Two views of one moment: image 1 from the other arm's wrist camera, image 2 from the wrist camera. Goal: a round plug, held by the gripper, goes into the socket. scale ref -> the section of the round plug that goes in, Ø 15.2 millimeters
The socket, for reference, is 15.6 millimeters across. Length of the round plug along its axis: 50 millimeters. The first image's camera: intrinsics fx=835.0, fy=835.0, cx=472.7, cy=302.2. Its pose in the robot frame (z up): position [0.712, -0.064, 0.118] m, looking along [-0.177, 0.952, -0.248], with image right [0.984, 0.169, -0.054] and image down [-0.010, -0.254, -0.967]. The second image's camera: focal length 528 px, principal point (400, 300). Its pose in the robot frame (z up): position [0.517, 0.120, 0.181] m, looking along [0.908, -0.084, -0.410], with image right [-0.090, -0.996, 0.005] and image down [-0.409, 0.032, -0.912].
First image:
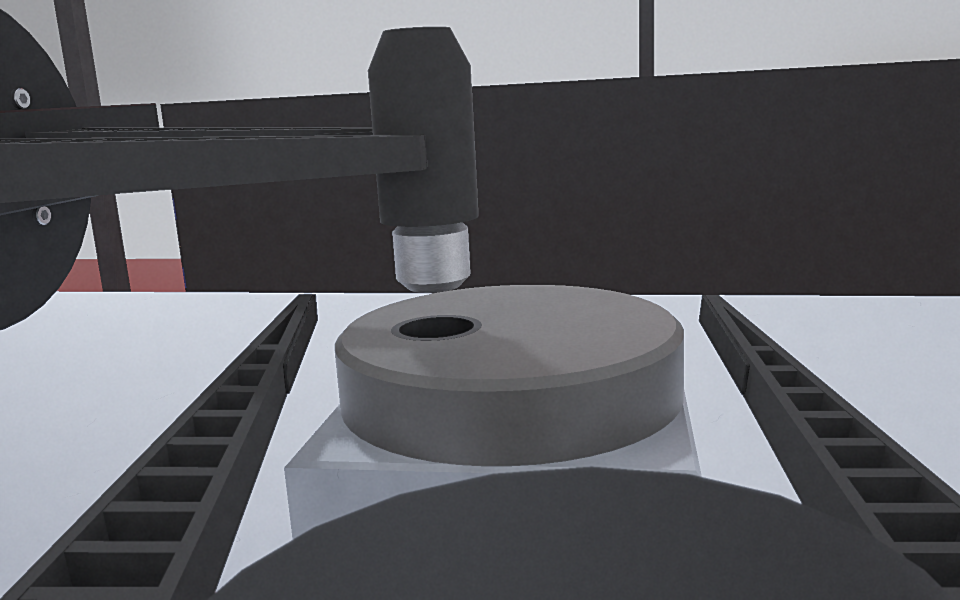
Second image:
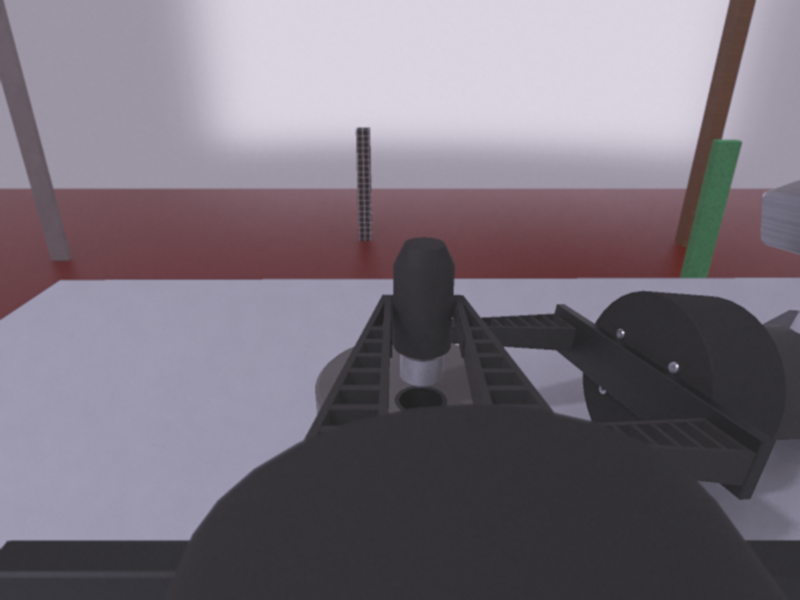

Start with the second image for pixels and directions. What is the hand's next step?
It's lined up and straight, so push it straight in.
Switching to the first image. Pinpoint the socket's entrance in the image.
(436, 327)
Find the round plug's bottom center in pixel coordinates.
(434, 286)
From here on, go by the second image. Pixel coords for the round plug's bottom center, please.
(421, 379)
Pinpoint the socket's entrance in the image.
(420, 400)
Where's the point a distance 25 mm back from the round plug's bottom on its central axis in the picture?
(422, 315)
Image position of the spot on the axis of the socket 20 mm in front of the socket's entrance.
(422, 351)
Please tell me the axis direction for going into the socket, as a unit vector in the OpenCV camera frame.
[-0.01, 0.91, 0.41]
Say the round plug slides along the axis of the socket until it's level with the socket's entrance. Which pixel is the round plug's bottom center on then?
(420, 400)
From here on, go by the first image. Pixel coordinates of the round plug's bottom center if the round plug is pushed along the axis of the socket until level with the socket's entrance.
(436, 327)
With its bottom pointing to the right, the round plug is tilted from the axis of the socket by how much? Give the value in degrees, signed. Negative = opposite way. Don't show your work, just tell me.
0
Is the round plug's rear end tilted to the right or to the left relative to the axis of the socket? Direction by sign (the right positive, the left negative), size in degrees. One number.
0
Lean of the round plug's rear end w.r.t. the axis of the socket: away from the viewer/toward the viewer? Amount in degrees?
0°
